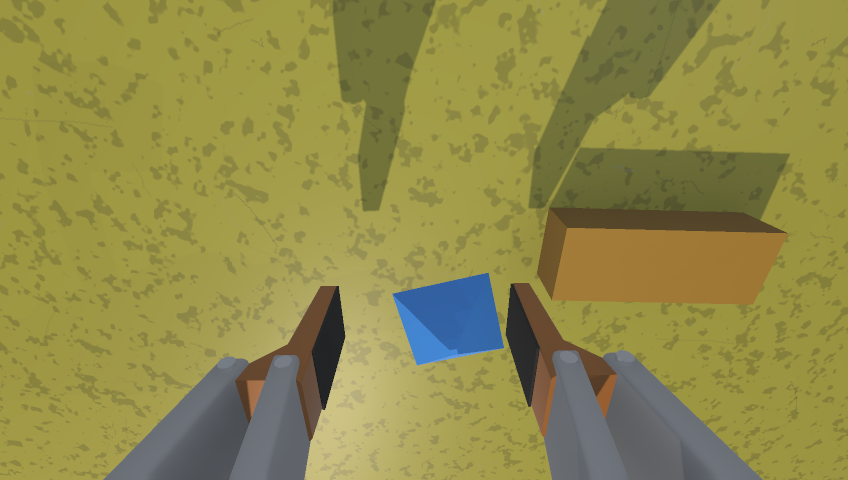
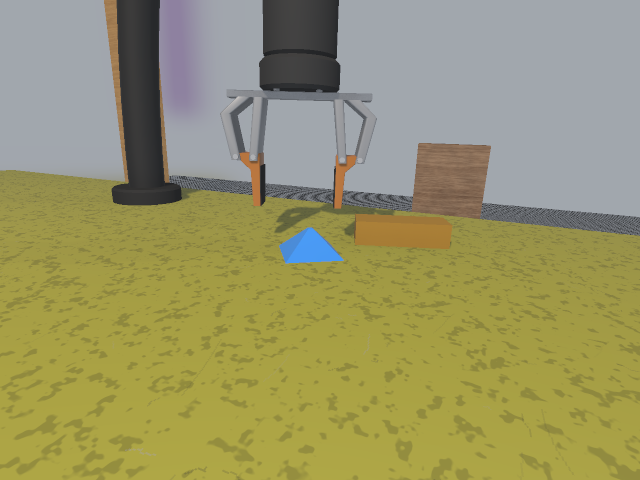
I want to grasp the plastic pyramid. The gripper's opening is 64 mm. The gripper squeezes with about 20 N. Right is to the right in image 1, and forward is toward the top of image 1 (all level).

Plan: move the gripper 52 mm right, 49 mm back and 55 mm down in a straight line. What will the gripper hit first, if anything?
The block
